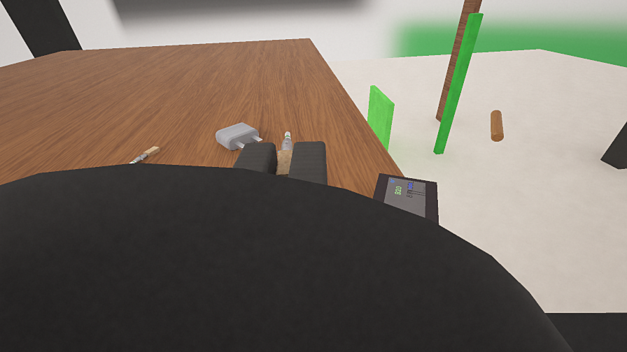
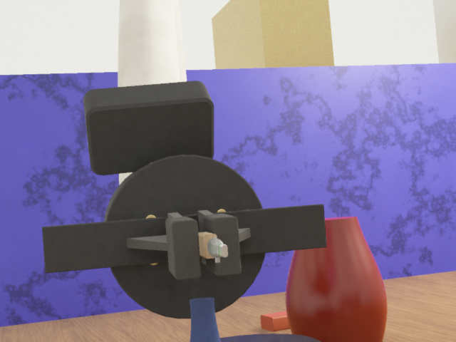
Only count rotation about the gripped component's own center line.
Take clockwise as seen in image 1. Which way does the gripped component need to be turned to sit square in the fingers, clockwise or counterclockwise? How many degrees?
0°
